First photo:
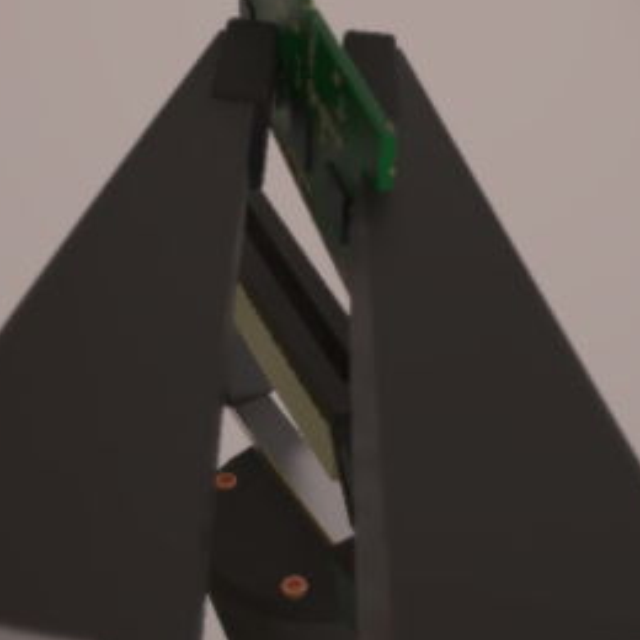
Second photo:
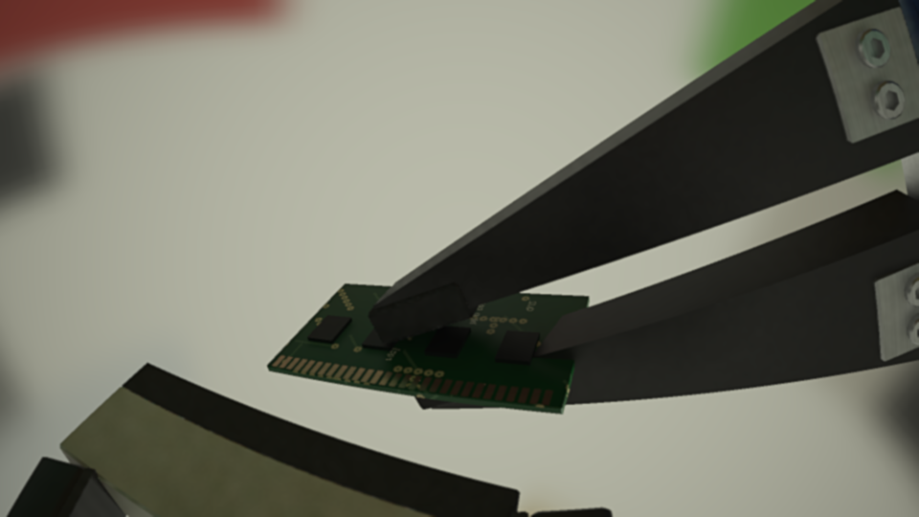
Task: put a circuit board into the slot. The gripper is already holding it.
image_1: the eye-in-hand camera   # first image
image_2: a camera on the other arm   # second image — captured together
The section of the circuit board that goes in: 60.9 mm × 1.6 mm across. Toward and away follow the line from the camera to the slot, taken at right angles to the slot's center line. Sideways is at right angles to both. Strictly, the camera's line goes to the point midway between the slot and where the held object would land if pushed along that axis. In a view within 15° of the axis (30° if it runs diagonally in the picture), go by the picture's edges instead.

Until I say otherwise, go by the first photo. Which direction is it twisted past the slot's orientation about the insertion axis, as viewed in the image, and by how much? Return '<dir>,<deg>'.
clockwise,9

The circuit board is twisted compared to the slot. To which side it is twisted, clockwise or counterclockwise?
Clockwise

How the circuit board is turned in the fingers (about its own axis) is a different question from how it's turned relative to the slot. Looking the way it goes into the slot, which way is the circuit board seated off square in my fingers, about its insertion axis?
Counterclockwise

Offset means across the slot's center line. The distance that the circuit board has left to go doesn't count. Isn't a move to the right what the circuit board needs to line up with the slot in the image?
No

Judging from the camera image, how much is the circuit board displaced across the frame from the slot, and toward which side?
6.0 mm toward the right

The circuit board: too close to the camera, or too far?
Too close

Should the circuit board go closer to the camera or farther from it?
Farther
